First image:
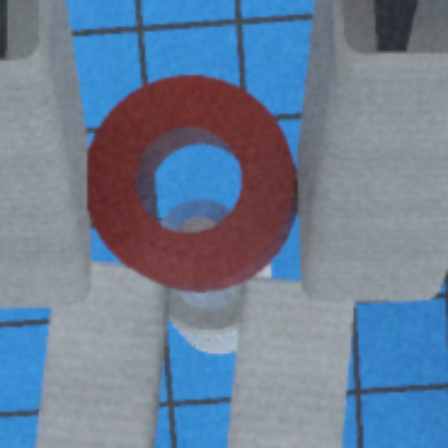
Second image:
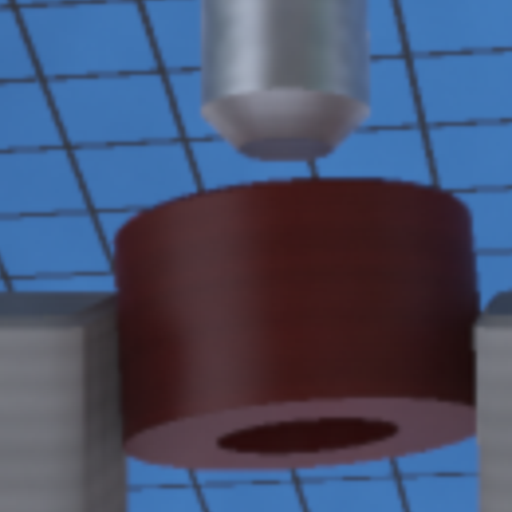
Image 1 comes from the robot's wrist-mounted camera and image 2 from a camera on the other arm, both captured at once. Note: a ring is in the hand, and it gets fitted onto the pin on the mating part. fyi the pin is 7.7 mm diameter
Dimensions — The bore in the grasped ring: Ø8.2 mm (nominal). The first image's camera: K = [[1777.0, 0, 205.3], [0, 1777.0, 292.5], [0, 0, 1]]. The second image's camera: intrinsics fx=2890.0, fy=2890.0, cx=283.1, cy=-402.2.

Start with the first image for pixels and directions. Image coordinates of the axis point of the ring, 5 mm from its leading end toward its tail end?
(194, 186)
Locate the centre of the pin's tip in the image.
(199, 242)
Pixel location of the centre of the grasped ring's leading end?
(200, 193)
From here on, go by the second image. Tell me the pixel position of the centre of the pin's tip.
(285, 150)
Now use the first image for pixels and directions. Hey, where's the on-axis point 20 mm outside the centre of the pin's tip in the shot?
(192, 218)
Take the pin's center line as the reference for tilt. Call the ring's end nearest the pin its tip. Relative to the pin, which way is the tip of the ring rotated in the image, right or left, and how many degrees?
Right, 3.9 degrees
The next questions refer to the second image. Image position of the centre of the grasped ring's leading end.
(292, 223)
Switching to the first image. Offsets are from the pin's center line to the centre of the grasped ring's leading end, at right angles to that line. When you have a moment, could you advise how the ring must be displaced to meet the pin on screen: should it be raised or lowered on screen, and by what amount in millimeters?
Lowered, 3.8 mm
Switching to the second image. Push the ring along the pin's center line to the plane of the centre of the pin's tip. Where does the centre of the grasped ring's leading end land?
(292, 171)
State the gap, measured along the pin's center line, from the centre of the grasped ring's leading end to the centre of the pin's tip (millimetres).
2.4 mm
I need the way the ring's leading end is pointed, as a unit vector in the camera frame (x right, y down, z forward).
[-0.07, -0.89, 0.44]
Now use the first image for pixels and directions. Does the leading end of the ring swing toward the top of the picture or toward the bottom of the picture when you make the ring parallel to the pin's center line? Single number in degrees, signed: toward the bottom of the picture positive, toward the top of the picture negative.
0.1
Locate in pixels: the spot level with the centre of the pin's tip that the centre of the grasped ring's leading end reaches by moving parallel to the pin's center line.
(200, 197)
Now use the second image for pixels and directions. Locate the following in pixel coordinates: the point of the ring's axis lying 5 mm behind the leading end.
(300, 333)
